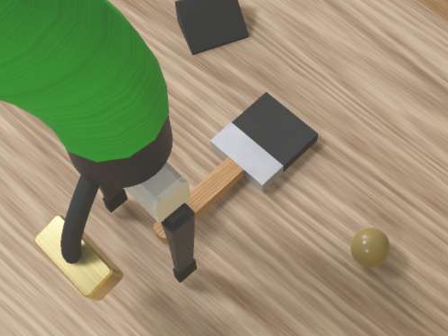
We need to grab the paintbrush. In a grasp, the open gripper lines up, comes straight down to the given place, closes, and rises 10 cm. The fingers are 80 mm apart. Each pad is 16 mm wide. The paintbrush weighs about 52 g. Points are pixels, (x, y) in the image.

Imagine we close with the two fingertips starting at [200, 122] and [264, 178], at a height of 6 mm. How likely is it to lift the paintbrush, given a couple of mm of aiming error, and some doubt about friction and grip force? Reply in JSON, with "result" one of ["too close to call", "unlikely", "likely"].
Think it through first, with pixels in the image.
Way in: a finger hits the paintbrush at [258, 181].
Answer: {"result": "unlikely"}
